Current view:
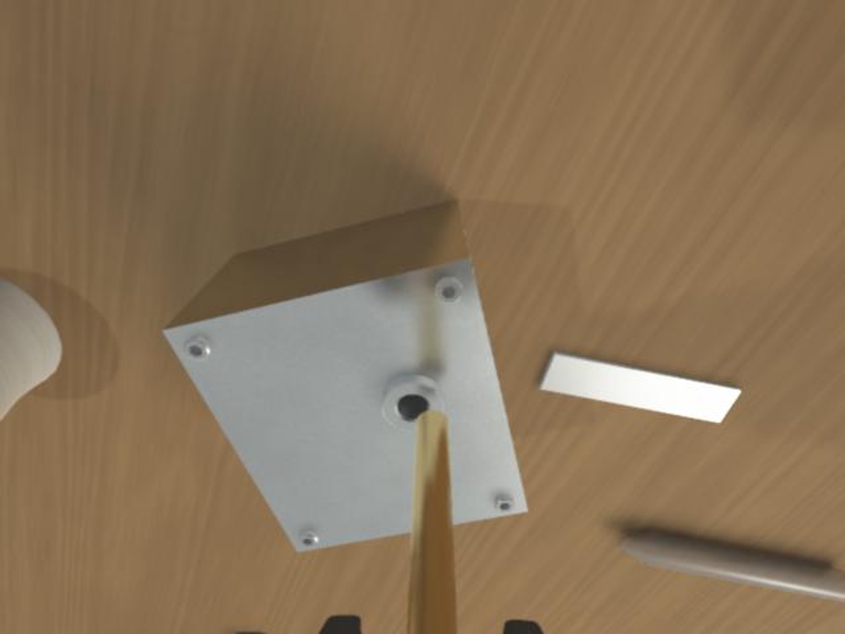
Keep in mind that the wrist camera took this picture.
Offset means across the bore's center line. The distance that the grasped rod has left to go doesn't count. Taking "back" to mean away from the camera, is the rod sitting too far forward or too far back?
too far forward
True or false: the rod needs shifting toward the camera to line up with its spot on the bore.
False
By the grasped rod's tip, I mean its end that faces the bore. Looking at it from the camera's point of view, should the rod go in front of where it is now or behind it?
behind
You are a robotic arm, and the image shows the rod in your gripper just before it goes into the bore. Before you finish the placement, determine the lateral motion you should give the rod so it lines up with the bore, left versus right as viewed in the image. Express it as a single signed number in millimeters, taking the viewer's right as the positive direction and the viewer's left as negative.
-4.3 mm
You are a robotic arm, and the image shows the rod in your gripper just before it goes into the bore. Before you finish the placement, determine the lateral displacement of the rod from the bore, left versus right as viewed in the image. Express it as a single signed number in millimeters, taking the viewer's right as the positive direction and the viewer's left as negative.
+4.3 mm
